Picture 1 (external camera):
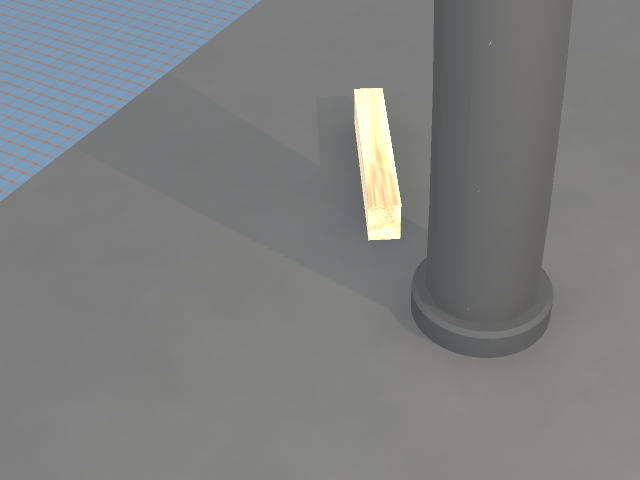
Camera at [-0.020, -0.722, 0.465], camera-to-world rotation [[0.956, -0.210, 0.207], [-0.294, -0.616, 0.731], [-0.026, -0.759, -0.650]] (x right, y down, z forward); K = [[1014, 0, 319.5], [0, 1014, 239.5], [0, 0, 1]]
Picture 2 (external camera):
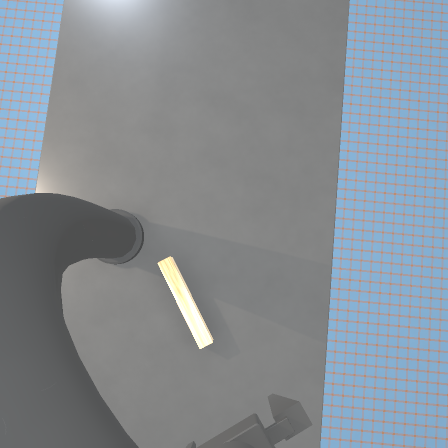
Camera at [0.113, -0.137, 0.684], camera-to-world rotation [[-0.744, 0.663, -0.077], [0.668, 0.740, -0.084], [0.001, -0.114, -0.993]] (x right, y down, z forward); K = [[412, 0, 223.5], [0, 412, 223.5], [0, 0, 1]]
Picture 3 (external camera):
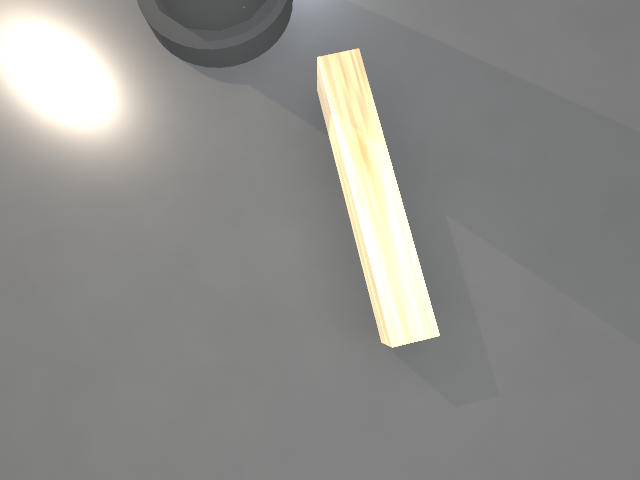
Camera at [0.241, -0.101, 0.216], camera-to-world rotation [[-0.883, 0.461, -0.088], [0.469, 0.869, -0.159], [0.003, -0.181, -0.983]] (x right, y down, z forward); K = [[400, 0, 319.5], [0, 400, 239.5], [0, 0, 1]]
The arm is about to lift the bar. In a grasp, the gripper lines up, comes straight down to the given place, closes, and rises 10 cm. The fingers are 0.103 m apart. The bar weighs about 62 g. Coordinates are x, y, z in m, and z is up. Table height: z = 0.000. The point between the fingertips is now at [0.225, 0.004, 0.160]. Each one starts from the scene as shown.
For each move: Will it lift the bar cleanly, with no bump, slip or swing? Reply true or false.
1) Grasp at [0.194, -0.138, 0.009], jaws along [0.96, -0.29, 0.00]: true
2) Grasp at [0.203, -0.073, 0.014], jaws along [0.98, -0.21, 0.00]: true
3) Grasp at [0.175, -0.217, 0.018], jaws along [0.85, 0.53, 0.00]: false
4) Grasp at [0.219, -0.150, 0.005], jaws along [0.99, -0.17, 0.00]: true
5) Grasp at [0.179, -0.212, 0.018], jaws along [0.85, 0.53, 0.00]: false
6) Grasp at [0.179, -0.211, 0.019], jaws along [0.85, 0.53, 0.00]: false
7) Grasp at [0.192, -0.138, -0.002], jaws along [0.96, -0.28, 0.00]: false
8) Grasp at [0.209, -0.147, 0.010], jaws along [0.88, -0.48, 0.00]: true
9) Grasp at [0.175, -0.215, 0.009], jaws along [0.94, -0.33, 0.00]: true
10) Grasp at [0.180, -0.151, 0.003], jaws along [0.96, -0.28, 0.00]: true
